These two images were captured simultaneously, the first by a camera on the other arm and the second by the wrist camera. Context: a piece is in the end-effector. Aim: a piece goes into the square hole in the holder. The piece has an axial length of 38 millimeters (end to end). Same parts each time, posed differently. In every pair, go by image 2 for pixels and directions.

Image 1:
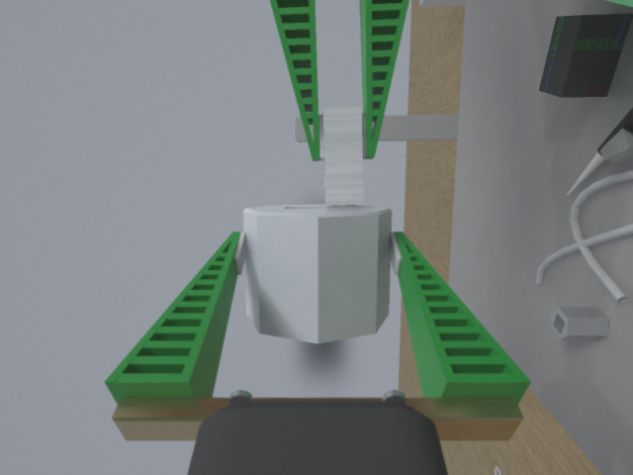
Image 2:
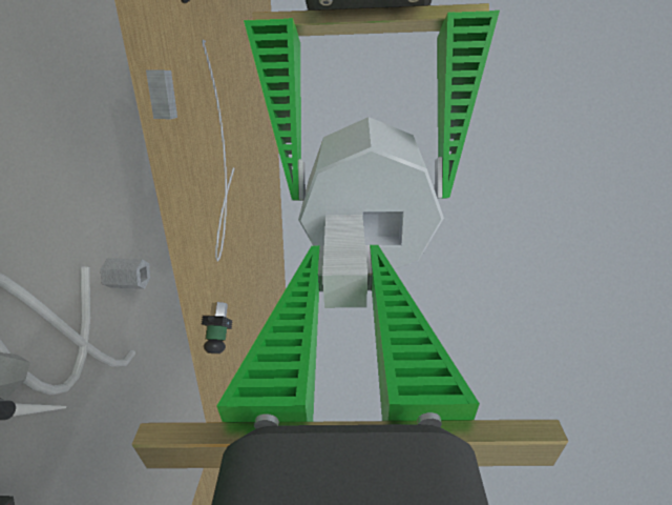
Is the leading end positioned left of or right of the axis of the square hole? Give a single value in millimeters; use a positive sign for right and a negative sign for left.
-16

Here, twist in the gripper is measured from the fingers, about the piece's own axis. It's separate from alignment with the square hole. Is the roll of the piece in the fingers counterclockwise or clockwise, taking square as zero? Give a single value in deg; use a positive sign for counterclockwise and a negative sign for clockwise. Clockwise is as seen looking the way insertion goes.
0

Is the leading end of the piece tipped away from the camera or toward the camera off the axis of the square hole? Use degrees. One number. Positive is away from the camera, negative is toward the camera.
-4

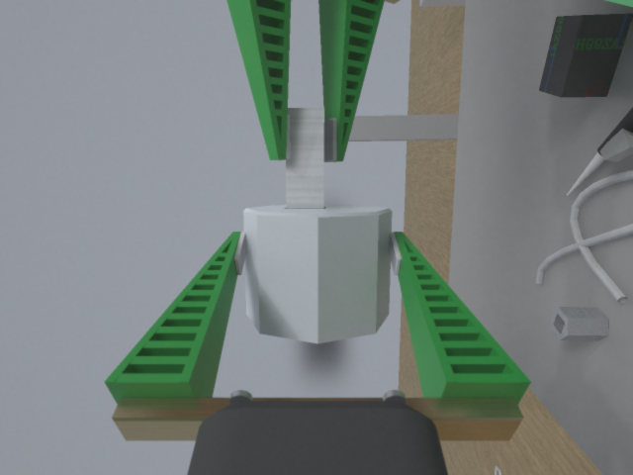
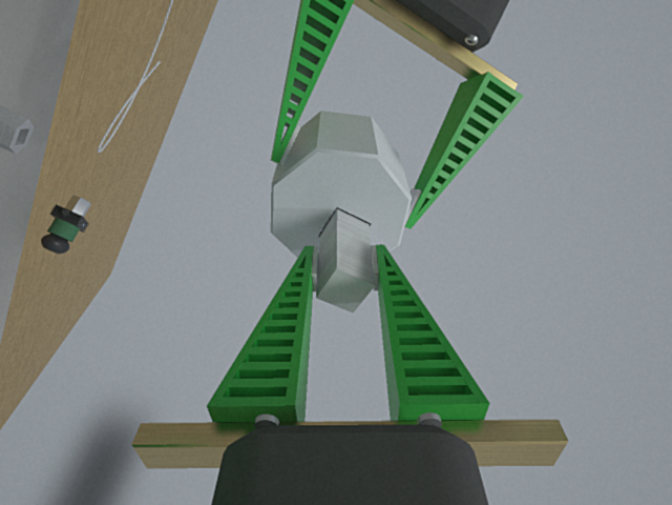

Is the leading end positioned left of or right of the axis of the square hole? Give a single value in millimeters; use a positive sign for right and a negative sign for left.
0

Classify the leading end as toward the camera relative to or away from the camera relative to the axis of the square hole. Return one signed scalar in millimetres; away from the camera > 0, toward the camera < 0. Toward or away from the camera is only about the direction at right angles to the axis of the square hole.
0

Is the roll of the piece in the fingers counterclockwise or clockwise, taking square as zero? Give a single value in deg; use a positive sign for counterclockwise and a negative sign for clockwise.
-30

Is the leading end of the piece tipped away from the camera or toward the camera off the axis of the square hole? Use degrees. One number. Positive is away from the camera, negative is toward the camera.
0

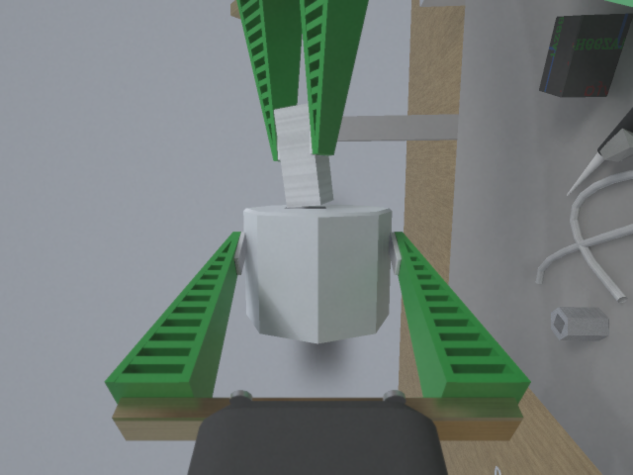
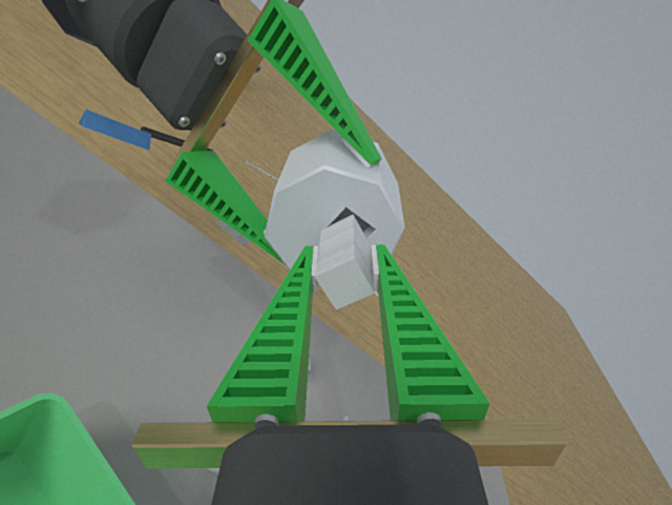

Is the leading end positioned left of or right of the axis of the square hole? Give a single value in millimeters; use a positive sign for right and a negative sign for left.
-1

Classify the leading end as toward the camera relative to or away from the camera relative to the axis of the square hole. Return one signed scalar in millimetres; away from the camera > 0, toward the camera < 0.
2

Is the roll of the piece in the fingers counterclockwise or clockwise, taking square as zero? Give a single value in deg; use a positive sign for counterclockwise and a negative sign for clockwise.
27

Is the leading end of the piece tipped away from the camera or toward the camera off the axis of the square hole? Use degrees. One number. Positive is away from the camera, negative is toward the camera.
7

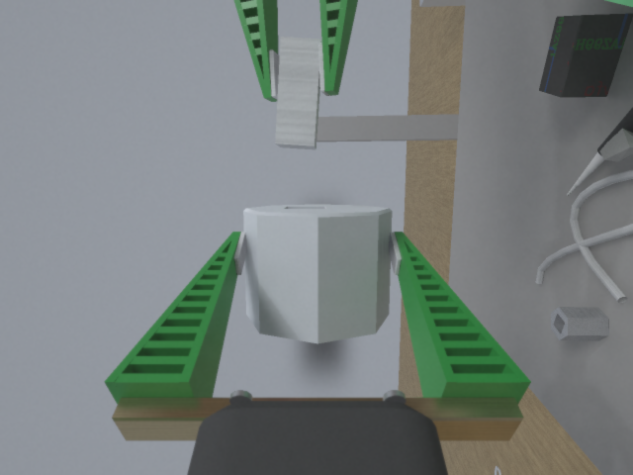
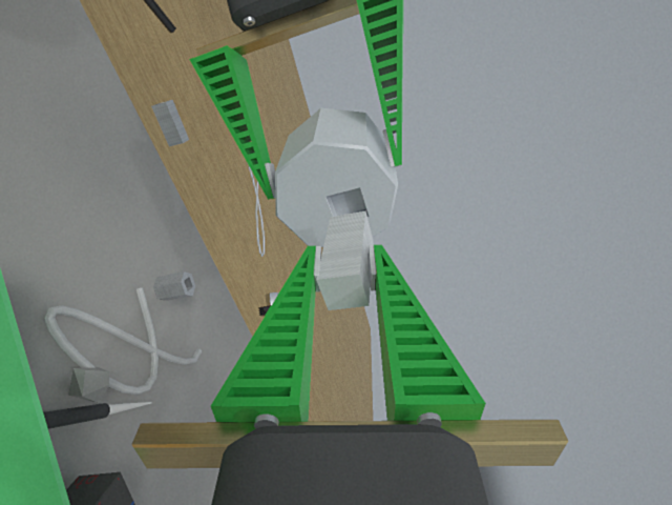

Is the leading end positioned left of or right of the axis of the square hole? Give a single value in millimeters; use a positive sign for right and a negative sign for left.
2

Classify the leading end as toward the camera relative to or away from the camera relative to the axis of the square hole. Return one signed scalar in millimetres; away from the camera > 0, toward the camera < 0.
-4

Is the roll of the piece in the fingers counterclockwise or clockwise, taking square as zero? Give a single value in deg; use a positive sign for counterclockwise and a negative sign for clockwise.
14

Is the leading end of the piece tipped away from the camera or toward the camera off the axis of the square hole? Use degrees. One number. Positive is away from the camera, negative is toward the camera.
-1
